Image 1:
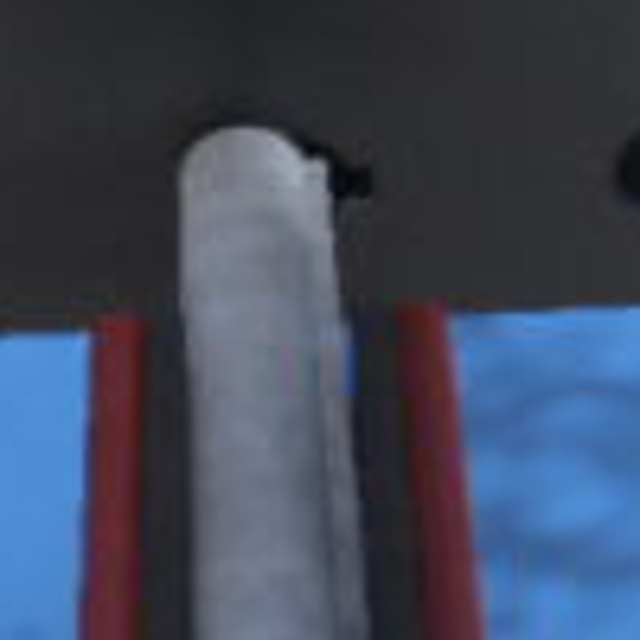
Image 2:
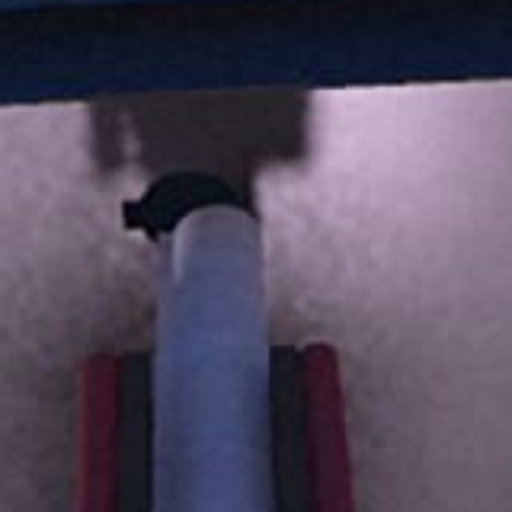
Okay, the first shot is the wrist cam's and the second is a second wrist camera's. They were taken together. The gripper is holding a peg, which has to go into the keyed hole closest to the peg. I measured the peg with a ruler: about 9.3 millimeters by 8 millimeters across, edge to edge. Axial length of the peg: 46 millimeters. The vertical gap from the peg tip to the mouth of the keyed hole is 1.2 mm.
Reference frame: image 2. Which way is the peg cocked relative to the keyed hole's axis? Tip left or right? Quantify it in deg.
Right, 1 degree
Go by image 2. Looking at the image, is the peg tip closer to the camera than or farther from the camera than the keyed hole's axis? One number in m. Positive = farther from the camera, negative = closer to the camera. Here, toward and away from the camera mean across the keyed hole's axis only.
0.0024
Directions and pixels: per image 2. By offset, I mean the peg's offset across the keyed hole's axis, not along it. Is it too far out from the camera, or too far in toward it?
Too far out from the camera, 2.4 mm.
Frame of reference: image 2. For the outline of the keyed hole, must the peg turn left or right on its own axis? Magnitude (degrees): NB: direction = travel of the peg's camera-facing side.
0 degrees
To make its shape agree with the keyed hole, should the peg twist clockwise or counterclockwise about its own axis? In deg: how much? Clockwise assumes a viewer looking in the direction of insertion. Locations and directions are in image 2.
0 degrees
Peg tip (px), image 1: (242, 176)
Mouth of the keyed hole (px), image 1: (281, 190)
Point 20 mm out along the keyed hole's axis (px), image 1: (293, 410)
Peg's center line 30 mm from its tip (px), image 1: (261, 528)
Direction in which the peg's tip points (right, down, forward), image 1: [0.02, -0.74, 0.68]
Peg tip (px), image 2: (217, 241)
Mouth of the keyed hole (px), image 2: (188, 212)
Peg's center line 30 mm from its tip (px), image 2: (222, 493)
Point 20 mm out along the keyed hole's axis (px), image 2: (191, 370)
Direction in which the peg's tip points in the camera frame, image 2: [0.05, -0.74, 0.67]
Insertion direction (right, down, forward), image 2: [0.04, -0.74, 0.67]
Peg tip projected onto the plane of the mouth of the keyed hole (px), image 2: (217, 232)
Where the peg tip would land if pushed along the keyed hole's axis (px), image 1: (241, 164)
